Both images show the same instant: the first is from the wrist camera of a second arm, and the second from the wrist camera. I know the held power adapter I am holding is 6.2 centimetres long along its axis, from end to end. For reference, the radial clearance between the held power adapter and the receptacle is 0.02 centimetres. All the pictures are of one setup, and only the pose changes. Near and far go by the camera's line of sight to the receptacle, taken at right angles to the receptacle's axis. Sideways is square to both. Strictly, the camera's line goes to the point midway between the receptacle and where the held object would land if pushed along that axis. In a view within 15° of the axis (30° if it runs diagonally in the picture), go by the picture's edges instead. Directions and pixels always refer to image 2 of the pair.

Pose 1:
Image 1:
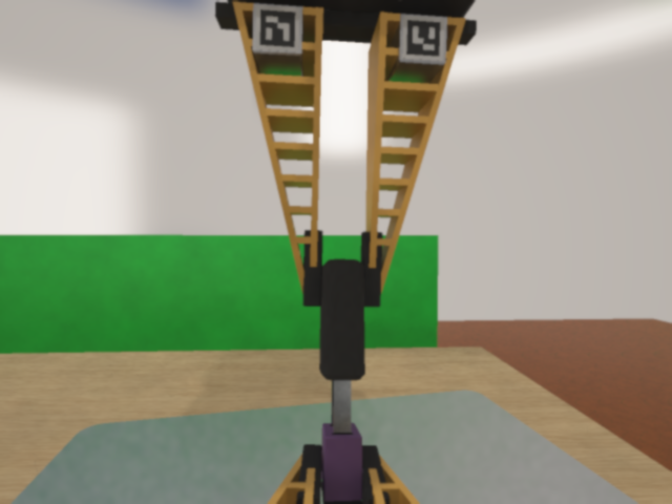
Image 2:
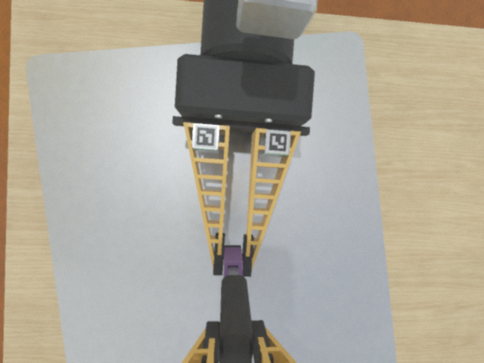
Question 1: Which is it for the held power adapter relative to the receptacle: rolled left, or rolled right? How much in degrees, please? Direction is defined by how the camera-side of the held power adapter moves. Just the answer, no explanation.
0°
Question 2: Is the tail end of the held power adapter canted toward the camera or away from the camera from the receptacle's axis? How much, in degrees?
0°
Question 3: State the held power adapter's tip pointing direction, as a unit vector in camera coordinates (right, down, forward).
[-0.06, -0.27, 0.96]

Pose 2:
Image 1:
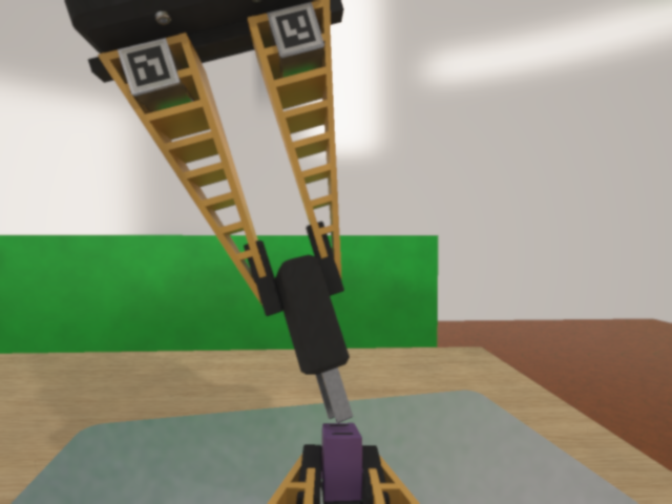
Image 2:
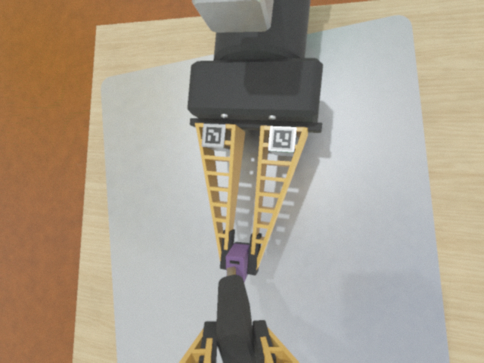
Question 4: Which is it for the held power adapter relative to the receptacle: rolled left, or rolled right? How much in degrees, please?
Left, 11°
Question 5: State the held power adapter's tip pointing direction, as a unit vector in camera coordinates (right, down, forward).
[-0.06, -0.27, 0.96]

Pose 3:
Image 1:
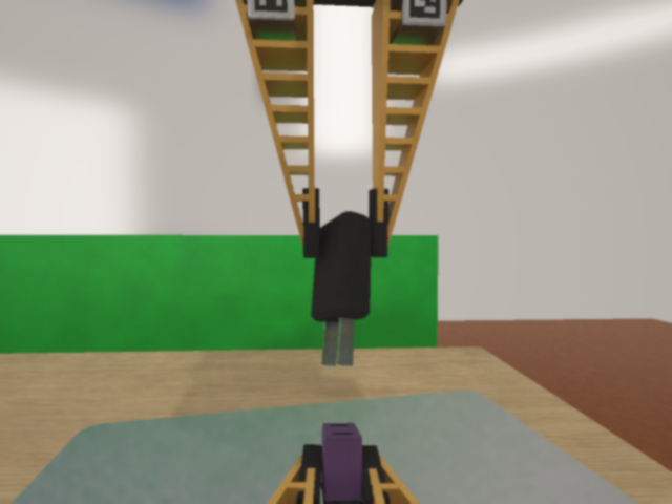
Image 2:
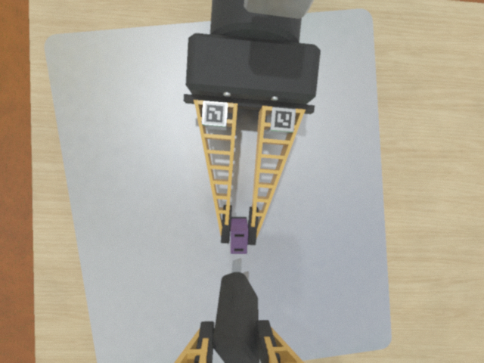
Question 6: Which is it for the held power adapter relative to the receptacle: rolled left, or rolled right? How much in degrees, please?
Left, 26°
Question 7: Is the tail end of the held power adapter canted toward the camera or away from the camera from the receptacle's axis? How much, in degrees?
Away, 6°
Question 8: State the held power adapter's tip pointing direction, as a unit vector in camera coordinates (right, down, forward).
[0.03, -0.43, 0.90]
